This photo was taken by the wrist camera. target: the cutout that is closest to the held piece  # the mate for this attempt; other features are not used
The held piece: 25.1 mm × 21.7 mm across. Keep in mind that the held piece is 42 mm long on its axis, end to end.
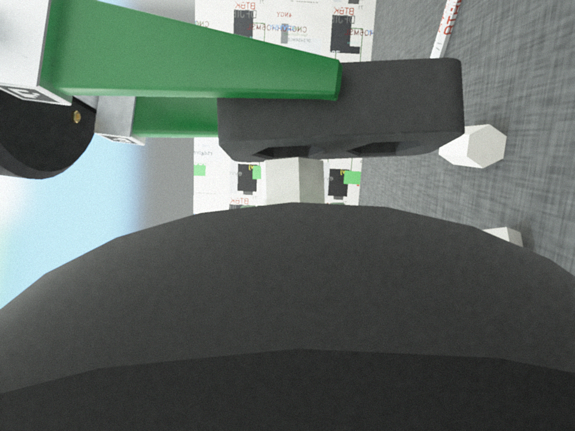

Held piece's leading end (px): (291, 163)
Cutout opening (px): (290, 153)
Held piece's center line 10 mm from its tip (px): (292, 189)
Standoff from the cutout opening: 5 mm
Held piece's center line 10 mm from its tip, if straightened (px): (292, 189)
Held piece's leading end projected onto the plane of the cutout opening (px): (290, 151)
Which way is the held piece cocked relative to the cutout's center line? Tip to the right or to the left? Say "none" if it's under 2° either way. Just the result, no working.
none
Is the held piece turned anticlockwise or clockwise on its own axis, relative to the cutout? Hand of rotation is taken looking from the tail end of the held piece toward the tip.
Anticlockwise
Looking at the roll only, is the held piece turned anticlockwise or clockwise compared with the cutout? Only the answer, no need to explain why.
Anticlockwise
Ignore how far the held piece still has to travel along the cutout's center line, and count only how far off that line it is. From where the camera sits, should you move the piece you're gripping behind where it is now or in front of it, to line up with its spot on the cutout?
Behind
